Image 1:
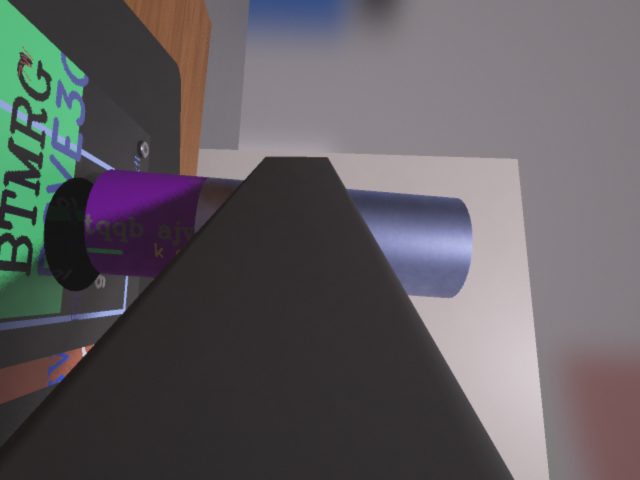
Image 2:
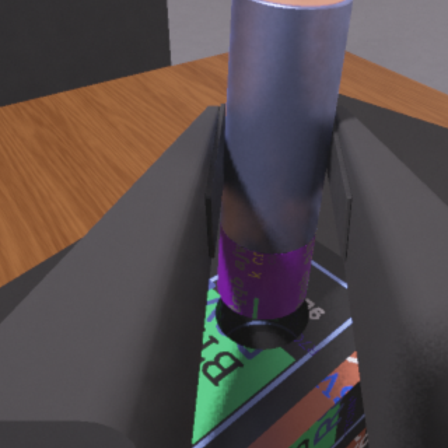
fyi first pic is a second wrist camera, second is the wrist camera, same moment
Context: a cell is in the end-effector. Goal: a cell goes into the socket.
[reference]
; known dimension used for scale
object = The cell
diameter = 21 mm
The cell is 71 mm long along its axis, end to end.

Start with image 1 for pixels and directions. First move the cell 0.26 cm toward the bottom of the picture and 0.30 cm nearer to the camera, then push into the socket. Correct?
Not yet. Swing the cell's back end 3° toward the top of the picture, pivoting on its tip. Then make that move, and guide it straight in.

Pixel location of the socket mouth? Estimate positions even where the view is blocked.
[81, 234]

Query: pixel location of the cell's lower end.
[110, 221]

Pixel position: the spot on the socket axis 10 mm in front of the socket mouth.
[133, 235]

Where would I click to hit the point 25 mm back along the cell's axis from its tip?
[236, 231]

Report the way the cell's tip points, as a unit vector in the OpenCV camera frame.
[-1.00, -0.08, -0.05]

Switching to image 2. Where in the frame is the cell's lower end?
[262, 285]

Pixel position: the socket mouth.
[262, 311]

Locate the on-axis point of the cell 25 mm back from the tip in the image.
[271, 199]

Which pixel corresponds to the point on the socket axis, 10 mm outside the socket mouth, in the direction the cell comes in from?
[263, 278]

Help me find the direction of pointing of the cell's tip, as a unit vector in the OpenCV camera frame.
[-0.08, 0.86, 0.50]

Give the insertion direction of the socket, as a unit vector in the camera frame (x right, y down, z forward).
[-0.02, 0.87, 0.50]

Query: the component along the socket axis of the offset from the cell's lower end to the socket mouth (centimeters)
0.40

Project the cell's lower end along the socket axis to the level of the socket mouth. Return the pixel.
[261, 298]

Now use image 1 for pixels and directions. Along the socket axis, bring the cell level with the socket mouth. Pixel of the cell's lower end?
[90, 221]

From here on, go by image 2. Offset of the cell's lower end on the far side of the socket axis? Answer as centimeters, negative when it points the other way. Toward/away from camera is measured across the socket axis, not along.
+0.40

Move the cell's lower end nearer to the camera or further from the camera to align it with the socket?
nearer
